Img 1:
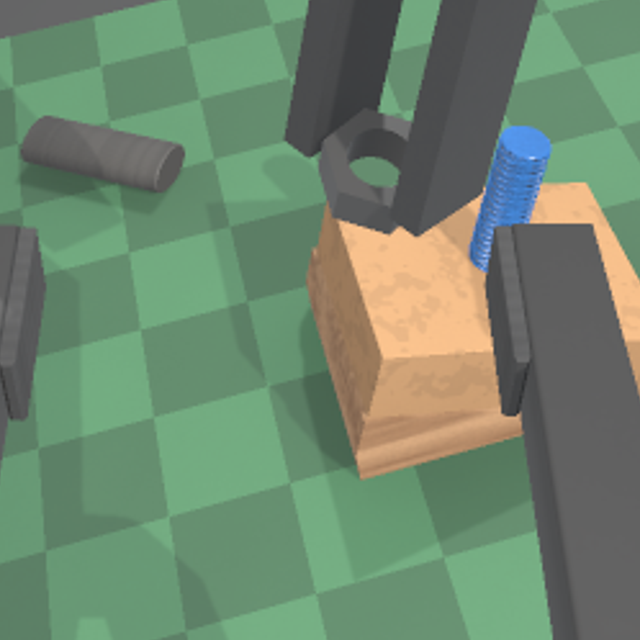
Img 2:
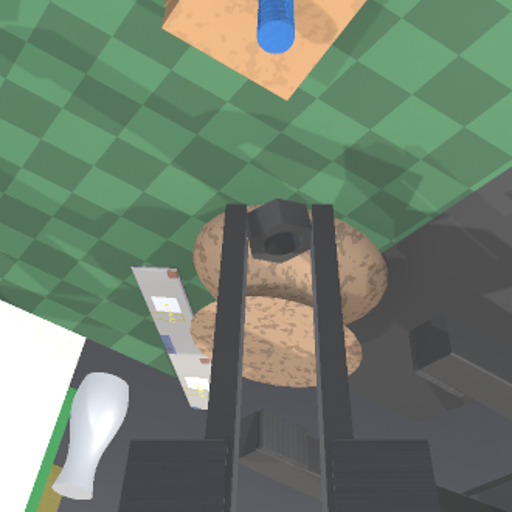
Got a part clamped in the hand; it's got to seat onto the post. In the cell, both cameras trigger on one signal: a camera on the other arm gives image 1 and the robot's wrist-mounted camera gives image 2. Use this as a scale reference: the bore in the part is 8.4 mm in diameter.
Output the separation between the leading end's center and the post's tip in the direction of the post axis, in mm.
11.3 mm
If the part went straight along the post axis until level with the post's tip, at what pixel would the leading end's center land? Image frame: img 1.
(358, 250)
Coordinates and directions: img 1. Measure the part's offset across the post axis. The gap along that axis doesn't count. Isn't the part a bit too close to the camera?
Yes
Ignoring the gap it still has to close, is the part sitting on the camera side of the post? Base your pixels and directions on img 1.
Yes
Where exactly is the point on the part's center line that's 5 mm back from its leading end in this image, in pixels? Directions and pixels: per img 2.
(280, 236)
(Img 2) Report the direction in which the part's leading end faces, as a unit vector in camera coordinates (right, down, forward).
[-0.20, -0.72, 0.67]
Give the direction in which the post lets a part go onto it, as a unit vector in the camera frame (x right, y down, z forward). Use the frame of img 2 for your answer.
[0.00, -0.54, 0.84]
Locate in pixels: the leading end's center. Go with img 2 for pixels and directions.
(275, 218)
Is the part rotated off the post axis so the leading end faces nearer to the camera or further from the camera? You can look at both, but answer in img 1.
further
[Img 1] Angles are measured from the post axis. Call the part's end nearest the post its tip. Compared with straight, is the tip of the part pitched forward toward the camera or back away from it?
The tip is pitched back away from the camera.
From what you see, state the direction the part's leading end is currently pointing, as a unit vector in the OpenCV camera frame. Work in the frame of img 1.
[-0.12, 0.60, 0.79]
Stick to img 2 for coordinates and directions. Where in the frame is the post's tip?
(275, 37)
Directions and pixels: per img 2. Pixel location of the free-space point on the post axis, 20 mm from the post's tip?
(275, 86)
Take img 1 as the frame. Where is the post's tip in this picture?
(526, 140)
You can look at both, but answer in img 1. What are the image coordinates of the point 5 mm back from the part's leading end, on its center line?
(378, 164)
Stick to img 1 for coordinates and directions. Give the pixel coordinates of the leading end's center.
(373, 185)
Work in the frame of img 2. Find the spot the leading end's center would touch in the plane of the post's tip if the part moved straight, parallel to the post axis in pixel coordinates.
(276, 186)
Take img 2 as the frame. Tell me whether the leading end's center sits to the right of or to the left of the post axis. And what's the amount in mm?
right, 0.4 mm
